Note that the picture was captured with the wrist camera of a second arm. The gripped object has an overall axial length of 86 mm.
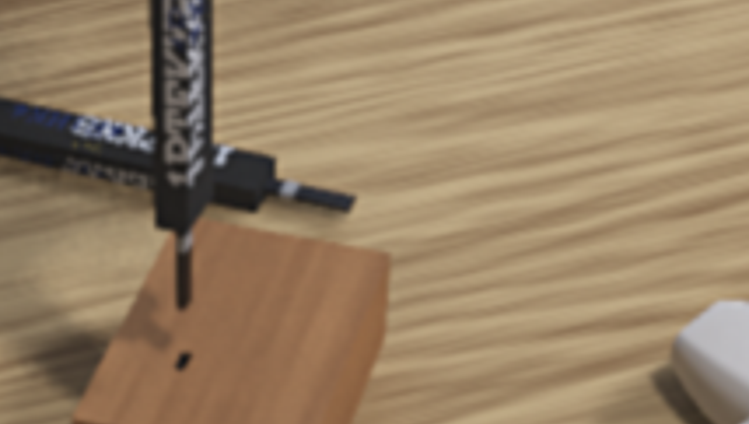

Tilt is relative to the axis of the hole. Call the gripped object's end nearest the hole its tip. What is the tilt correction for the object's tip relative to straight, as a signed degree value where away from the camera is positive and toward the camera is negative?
+4.0°
